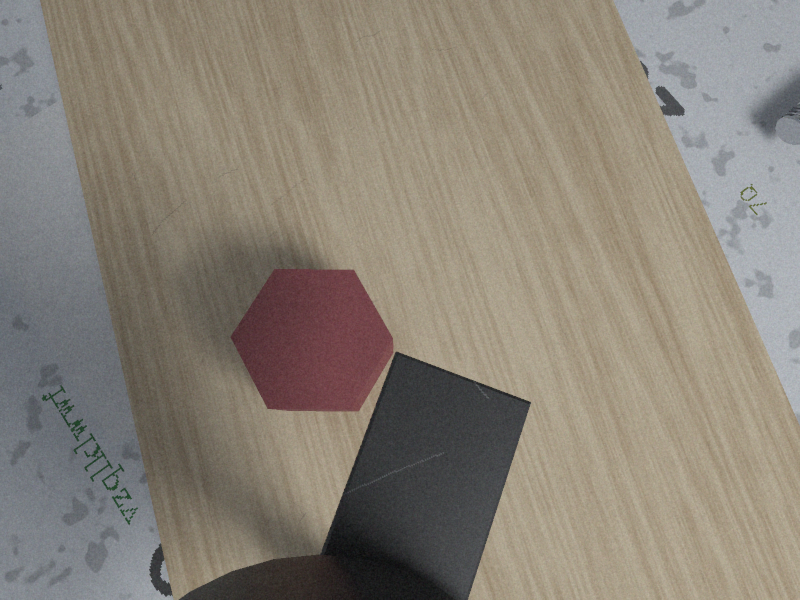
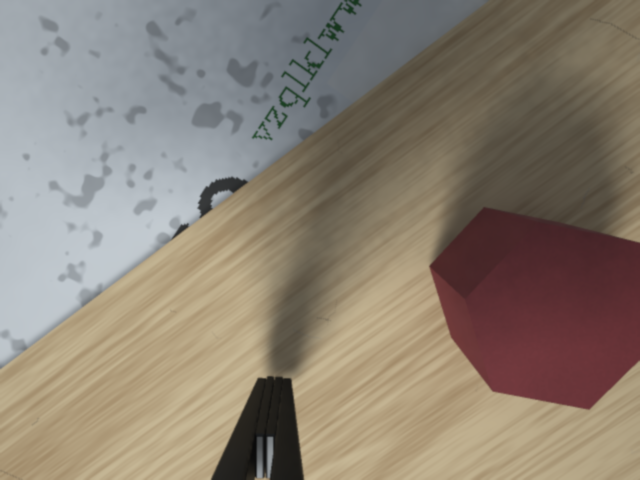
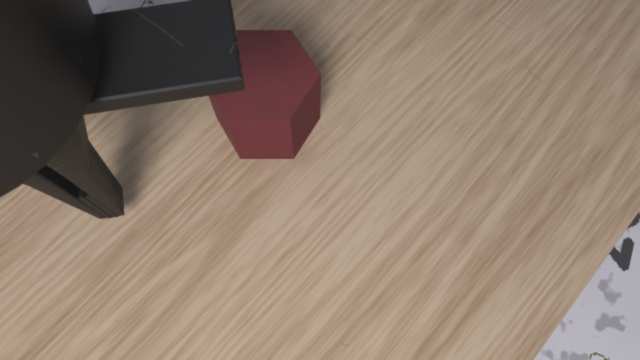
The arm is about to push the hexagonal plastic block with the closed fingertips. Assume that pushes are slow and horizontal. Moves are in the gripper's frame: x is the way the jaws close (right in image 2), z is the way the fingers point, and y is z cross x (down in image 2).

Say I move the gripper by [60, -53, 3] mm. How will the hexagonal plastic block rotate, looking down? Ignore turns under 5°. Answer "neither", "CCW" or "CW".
CW
